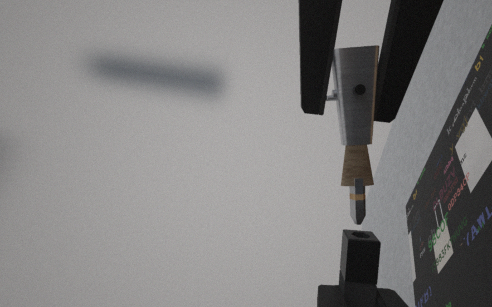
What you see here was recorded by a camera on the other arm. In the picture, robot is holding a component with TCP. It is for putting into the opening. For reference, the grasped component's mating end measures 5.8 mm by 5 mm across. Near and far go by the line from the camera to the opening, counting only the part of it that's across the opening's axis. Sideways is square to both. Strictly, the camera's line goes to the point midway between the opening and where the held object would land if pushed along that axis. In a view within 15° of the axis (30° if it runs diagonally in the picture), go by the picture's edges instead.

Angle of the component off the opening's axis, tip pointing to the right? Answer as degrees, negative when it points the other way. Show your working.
Tip at (358,223)
50 mm back along its center line: (354,92)
If it were straight, that would be at (368,91)
The difference has a component of 13.7 px to the left
At about 2.9 px/mm, that's 13.7 / 2.9 = 4.7 mm
Its back end leans asin(4.7 / 50) = 5° that way, so its tip points to the right
Answer: 5
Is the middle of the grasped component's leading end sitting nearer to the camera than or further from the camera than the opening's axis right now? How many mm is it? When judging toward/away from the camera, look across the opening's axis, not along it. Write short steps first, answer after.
Tip at (358,223), opening at (360,234)
Gap along the axis ≈ 3.1 mm
Pushed straight in, it lands at (357,231)
Its miss has a component of 2.9 px further from the camera
Scale that way ≈ 0.87 px/mm
Offset = 2.9 / 0.87 = 3.3 mm
Answer: Further, 3.3 mm
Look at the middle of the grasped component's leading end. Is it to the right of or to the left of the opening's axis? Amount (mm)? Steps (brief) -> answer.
Tip at (358,223), opening at (360,234)
Gap along the axis ≈ 3.1 mm
Pushed straight in, it lands at (357,231)
Its miss has a component of 3.6 px to the left
Scale that way ≈ 2.84 px/mm
Offset = 3.6 / 2.84 = 1.3 mm
Answer: Left, 1.3 mm
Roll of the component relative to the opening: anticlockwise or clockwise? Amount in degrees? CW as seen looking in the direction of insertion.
Unclear from this view: somewhere between 6° clockwise and 24° anticlockwise. A closer look or another angle would help.
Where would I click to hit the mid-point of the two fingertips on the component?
(345,117)
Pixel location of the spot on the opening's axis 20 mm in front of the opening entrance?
(365,182)
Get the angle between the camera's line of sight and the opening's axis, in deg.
71°
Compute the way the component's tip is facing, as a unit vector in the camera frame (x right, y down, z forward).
[0.06, 0.99, 0.09]
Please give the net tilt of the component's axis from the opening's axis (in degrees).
6°
